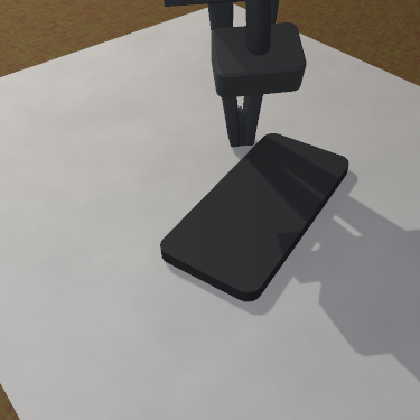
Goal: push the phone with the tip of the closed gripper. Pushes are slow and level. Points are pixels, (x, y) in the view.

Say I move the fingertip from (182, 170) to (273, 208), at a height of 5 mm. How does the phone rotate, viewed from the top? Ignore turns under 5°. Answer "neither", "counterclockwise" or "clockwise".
neither
